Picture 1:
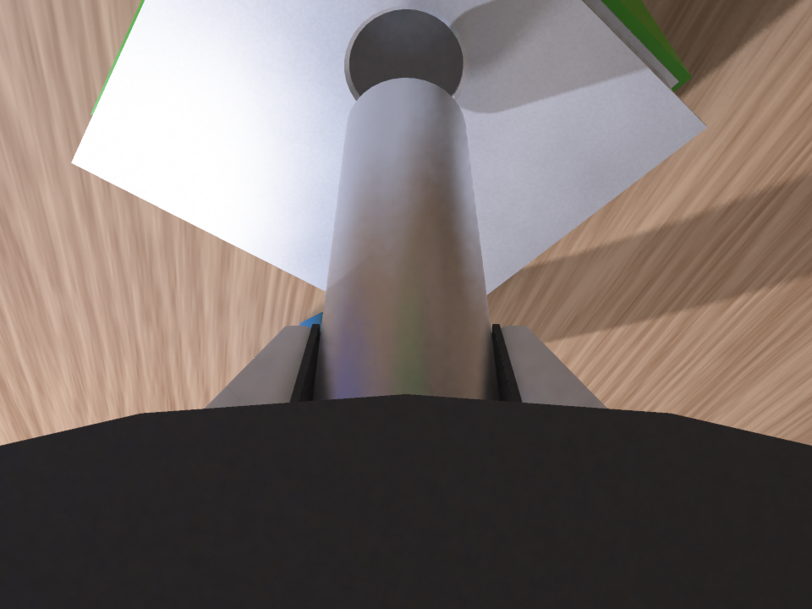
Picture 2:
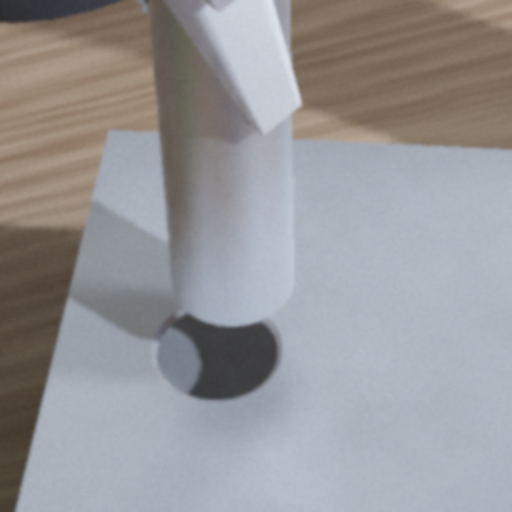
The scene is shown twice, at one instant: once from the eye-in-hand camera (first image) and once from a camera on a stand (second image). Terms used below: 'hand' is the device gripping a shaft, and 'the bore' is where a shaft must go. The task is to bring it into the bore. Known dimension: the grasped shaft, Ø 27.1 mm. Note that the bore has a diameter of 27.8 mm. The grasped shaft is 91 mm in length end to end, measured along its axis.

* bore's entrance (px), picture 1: x=406, y=70
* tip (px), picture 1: x=405, y=134
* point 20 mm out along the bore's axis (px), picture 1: x=406, y=113
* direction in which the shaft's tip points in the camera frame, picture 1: [0.00, -0.74, 0.67]
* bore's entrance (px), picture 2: x=216, y=349
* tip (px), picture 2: x=232, y=279
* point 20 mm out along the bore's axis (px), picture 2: x=213, y=289
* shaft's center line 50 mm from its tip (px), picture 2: x=224, y=110
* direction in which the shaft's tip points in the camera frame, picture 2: [0.05, 0.77, 0.64]
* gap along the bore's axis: 20.4 mm
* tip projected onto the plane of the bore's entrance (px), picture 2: x=235, y=339
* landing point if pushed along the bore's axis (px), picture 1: x=405, y=89
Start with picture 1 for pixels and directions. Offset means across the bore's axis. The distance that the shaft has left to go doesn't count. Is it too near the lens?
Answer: No
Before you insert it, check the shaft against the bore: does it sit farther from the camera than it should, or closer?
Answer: Farther
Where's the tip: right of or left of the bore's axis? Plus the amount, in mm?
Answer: left, 0.1 mm
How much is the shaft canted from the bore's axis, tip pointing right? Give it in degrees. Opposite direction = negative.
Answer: 0
